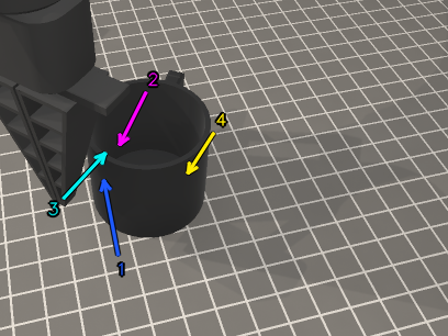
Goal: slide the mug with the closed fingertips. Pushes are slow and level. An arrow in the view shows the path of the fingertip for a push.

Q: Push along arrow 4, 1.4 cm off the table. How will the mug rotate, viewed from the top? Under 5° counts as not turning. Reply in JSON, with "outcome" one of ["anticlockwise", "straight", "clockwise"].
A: {"outcome": "clockwise"}
